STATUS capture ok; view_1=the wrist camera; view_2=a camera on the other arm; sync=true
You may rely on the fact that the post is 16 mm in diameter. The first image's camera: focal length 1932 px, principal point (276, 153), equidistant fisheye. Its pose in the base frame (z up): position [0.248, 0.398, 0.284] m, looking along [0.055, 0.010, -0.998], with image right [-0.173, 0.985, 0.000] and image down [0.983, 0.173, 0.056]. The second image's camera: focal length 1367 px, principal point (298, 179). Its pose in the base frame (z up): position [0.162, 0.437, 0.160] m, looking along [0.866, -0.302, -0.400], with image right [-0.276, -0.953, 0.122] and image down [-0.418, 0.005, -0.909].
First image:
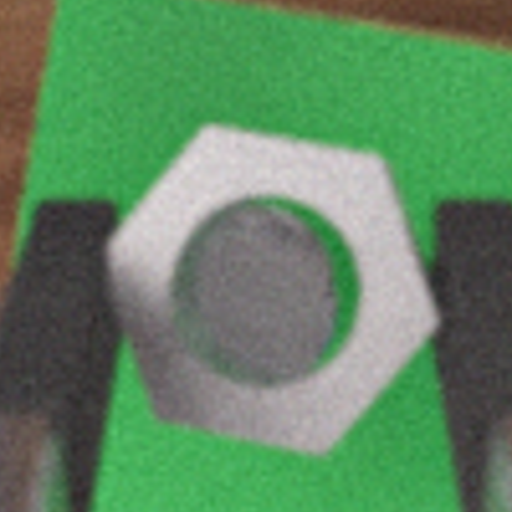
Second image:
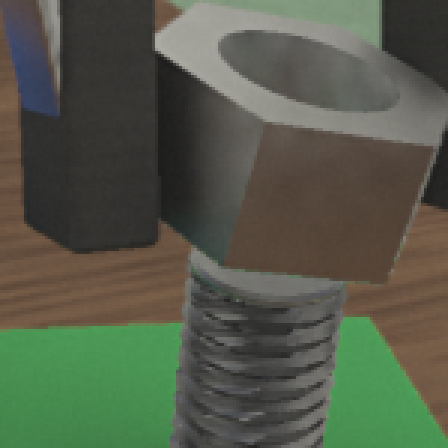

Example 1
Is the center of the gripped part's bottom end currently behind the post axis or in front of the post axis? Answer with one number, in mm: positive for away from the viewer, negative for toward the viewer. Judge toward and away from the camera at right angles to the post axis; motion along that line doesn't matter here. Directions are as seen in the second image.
-4.3
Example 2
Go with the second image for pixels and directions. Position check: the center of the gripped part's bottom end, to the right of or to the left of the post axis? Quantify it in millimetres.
0.8 mm left
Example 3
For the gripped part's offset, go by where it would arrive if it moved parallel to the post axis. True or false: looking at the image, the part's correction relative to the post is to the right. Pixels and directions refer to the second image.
True
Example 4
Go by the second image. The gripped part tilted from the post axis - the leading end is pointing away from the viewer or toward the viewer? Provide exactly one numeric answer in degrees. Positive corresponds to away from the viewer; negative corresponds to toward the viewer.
+1
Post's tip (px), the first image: (256, 309)
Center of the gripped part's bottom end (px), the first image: (285, 285)
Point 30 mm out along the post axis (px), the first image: (252, 360)
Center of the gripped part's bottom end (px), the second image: (267, 204)
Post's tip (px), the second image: (270, 258)
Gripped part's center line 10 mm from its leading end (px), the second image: (297, 106)
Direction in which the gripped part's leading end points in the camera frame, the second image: [-0.27, 0.87, 0.41]
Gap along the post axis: 7.7 mm
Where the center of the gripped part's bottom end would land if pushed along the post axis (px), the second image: (258, 277)
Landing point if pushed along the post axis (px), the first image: (285, 275)
